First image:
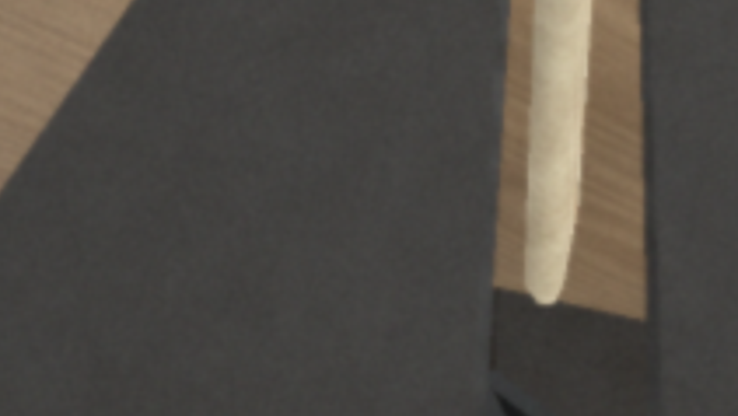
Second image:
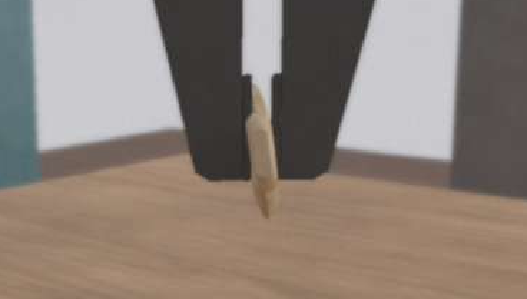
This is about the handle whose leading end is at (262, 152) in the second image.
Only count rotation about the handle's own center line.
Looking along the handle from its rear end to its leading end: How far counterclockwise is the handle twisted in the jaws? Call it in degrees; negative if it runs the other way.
-8
